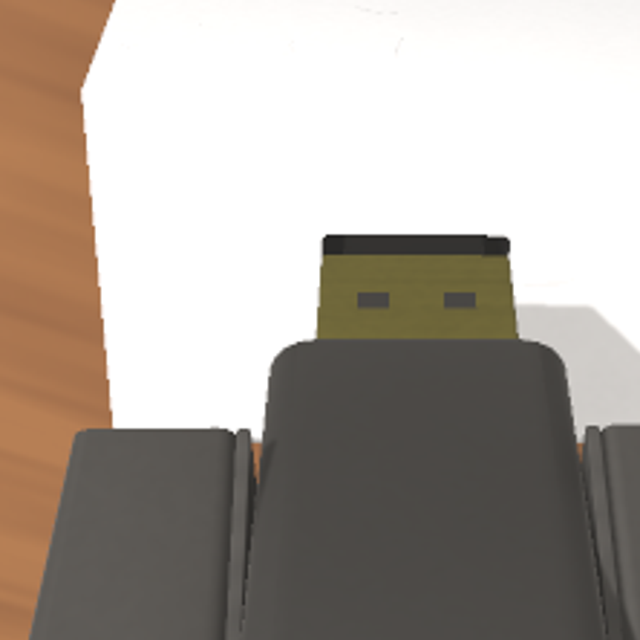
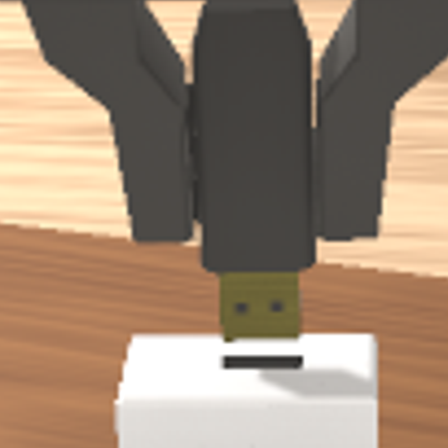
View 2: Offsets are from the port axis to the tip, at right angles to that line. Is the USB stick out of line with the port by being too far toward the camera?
No

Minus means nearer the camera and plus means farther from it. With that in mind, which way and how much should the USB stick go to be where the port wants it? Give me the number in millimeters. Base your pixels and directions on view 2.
-1.0 mm

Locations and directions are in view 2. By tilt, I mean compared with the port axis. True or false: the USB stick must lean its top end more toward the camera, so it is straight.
False

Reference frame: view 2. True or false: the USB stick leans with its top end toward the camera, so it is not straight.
True

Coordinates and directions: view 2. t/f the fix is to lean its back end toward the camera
false
